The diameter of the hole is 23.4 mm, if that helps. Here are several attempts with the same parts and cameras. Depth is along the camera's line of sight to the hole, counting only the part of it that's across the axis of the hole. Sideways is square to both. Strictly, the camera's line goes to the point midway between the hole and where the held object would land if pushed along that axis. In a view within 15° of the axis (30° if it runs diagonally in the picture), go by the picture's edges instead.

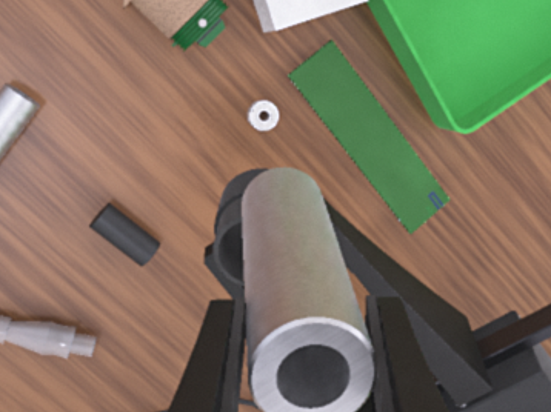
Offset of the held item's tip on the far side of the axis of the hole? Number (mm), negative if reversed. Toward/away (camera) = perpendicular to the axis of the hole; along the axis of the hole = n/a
-26.4

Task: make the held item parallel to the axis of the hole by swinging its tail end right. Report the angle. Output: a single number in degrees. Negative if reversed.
-5.8

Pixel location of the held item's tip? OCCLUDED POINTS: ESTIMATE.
(282, 205)

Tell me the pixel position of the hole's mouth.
(256, 252)

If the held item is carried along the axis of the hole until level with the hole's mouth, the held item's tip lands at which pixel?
(285, 178)

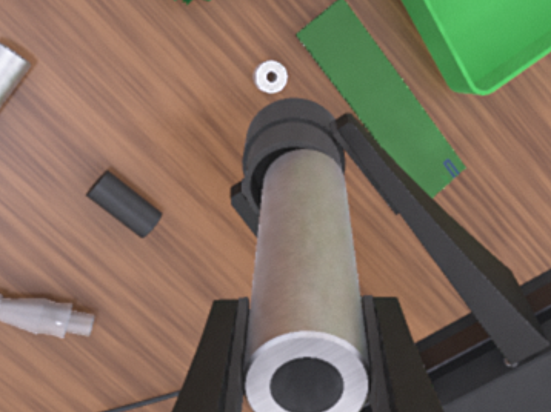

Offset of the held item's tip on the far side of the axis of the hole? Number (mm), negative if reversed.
0.0

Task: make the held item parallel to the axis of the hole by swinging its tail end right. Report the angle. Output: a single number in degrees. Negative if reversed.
0.0

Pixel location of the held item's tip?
(304, 187)

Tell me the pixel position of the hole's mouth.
(293, 186)

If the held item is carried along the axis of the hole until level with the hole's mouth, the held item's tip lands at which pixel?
(304, 186)

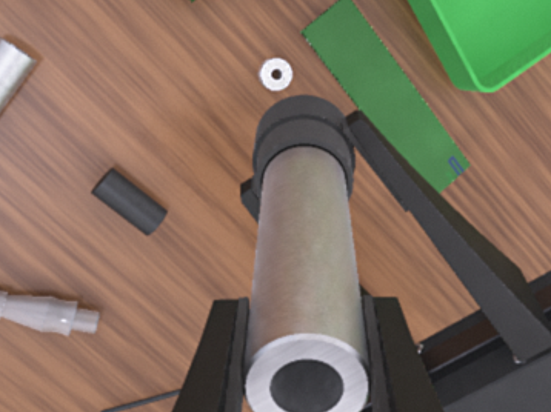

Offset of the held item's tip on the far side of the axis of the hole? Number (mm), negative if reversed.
0.0

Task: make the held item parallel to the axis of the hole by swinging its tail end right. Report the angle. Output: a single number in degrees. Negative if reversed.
0.0

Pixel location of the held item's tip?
(304, 184)

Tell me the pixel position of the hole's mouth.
(304, 183)

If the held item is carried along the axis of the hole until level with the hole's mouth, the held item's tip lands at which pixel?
(304, 183)

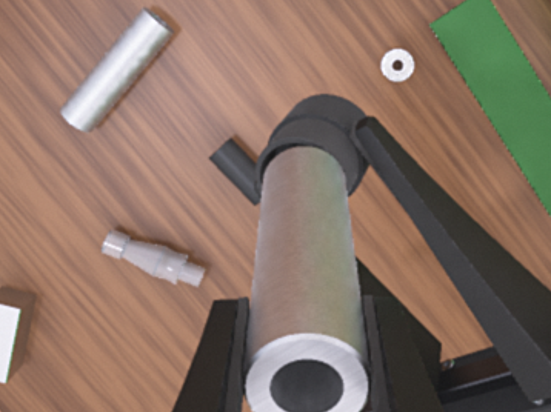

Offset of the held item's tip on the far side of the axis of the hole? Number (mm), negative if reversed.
-2.6

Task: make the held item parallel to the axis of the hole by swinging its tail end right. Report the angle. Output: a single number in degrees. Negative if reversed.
-14.8

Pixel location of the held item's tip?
(304, 184)

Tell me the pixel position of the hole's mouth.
(299, 181)

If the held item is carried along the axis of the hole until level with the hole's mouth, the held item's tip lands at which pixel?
(308, 177)

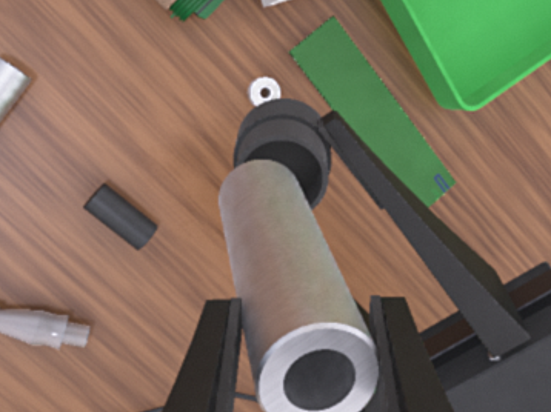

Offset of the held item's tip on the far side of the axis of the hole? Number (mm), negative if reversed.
+1.3

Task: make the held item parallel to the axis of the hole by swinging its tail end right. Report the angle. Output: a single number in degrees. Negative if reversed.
-10.2

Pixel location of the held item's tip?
(259, 197)

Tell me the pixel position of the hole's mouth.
(281, 178)

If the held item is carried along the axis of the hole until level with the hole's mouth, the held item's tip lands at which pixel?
(261, 181)

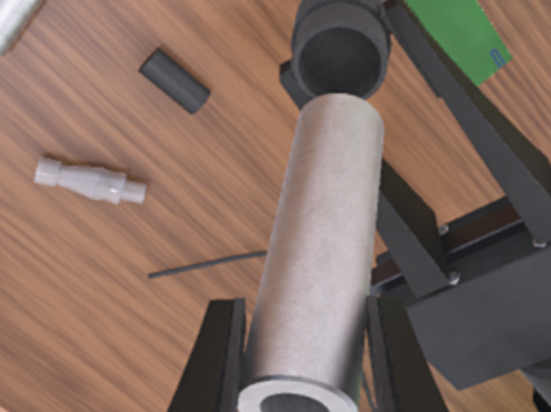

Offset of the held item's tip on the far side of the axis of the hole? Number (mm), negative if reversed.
+5.0

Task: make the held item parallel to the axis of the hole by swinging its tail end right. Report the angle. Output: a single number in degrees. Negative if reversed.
+4.2

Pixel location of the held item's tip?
(340, 127)

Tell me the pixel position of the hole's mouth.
(339, 66)

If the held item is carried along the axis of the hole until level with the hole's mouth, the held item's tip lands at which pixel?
(342, 82)

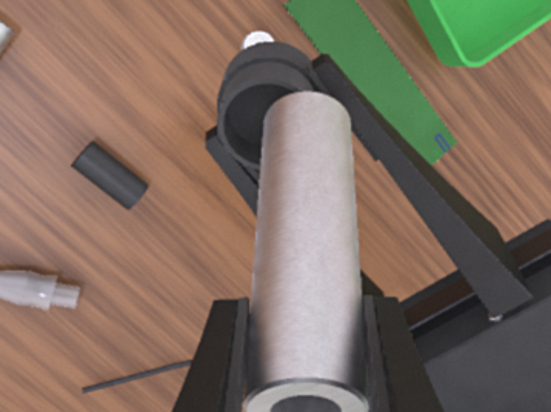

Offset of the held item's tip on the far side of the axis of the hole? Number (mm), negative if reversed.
-2.7

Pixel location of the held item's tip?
(307, 125)

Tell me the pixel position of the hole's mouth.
(267, 125)

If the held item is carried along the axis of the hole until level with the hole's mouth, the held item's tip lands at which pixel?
(307, 117)

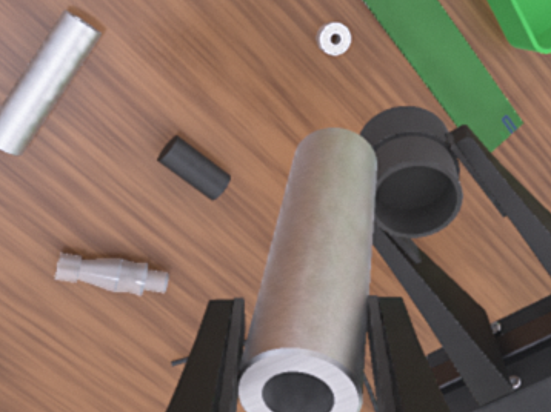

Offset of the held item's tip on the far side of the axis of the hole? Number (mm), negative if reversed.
-18.0

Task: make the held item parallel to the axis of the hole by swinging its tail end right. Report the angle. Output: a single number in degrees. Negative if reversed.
+6.4

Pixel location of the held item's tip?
(335, 164)

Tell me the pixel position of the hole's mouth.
(415, 201)

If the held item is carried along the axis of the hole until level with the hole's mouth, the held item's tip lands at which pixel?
(334, 157)
